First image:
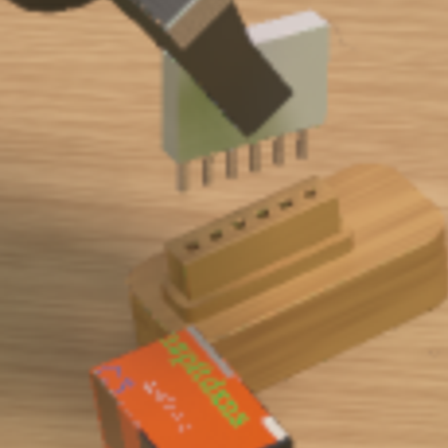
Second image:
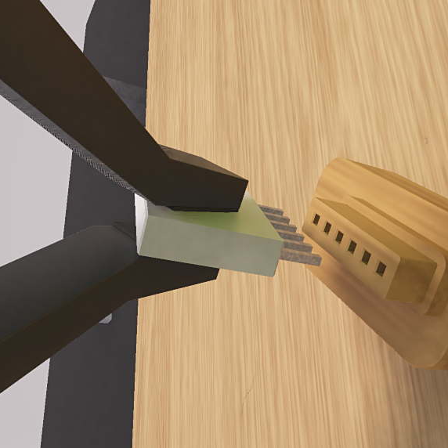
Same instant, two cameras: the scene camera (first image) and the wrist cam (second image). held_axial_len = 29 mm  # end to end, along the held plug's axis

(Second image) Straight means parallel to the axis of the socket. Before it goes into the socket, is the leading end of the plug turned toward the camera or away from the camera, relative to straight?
toward
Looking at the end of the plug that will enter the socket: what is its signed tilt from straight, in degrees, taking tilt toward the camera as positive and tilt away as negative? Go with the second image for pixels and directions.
10°
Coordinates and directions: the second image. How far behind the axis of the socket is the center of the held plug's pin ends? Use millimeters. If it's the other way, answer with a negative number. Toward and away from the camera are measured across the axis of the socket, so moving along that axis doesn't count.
-0.1
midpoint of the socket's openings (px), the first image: (251, 219)
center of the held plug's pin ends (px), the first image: (243, 174)
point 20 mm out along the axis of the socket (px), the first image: (238, 133)
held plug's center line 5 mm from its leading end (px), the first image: (243, 150)
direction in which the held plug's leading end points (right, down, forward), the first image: [-0.02, 0.78, 0.62]
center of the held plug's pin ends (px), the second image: (298, 234)
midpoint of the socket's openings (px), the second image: (344, 242)
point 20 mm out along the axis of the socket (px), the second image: (252, 224)
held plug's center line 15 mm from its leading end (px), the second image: (219, 218)
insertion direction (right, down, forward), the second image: [0.83, 0.17, 0.54]
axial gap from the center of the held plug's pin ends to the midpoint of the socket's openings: 10.6 mm
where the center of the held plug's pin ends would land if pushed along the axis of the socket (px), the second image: (344, 243)
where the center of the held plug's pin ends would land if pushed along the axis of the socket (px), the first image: (249, 219)
